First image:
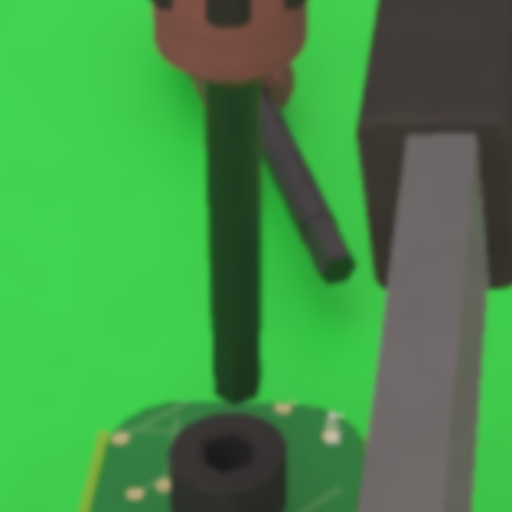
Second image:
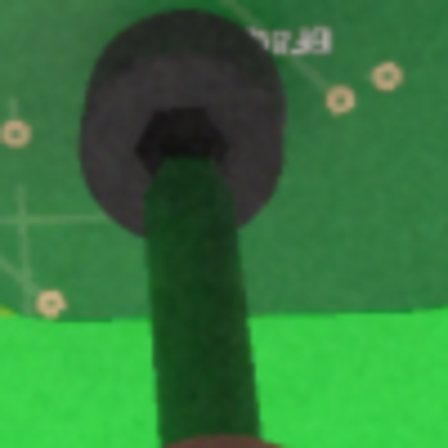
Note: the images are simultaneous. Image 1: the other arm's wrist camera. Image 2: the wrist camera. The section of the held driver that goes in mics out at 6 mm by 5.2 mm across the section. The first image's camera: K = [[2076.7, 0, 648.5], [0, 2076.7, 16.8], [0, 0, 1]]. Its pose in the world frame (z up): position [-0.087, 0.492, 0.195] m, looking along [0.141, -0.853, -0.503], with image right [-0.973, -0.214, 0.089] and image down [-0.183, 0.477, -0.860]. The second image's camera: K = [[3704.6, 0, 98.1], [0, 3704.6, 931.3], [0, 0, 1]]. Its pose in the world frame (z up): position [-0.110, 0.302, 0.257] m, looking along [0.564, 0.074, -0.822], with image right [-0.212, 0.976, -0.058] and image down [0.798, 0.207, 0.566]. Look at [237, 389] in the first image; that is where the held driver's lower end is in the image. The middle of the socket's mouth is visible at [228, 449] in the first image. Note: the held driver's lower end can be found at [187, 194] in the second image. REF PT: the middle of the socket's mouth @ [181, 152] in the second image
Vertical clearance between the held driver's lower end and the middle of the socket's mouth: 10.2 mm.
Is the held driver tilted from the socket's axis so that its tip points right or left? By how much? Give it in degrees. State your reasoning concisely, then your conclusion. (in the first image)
Tip at [237, 389]
50 mm back along its center line: [231, 42]
If it were straight, that would be at [232, 22]
The difference has a component of 1.9 px left
At about 9.78 px/mm, that's 1.9 / 9.78 = 0.2 mm
Its tail end leans asin(0.2 / 50) = 0° that way
Answer: 0°

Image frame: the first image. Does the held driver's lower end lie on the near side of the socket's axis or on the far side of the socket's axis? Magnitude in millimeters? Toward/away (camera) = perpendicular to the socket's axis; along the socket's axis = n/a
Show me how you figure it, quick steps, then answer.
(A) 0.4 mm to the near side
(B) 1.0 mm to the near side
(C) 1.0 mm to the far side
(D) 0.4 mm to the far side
The first image: tip at [237, 389], socket at [228, 449]
The second image: tip at [187, 194], socket at [181, 152]
Let g be the gap along the axis, d the offset away from the first image's camera, and s the offset to the right in the first image
s ≈ 1.2 mm
In the first image it looks 6.8 mm out along the axis: 0.74 g + 0.67 d = 6.8
In the second image it looks 0.7 mm across the axis (right is positive): -0.97 d - 0.26 s = 0.7
Solving: g = 10.1 mm, d = -1.0 mm
Answer: B

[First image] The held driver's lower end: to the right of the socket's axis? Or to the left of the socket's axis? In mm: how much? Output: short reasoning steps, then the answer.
Tip at [237, 389], socket at [228, 449]
Gap along the axis ≈ 10.2 mm
Pushed straight in, it lands at [238, 454]
Its miss has a component of 10.5 px right
Scale that way ≈ 8.53 px/mm
Offset = 10.5 / 8.53 = 1.2 mm
Answer: 1.2 mm right

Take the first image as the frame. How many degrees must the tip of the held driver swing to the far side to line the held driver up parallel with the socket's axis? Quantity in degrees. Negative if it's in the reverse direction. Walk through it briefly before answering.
If it were straight, the held driver would be seen about 49° from end-on
It's seen about 45° from end-on
Its tail end leans 49 - 45 = 4° to the near side, so its tip points to the far side
Answer: -4

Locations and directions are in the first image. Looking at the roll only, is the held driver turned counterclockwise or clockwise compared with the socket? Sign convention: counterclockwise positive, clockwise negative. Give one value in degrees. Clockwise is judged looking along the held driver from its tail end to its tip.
-2
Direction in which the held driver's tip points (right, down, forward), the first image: [-0.10, 0.82, 0.57]
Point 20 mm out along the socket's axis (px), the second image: [168, 276]
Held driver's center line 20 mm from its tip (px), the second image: [199, 323]
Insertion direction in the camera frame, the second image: [0.06, -0.57, 0.82]
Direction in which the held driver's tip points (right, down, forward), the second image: [-0.02, -0.56, 0.83]
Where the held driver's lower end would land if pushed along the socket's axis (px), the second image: [193, 133]

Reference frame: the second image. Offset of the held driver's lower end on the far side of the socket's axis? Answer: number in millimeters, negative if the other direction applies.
-1.5
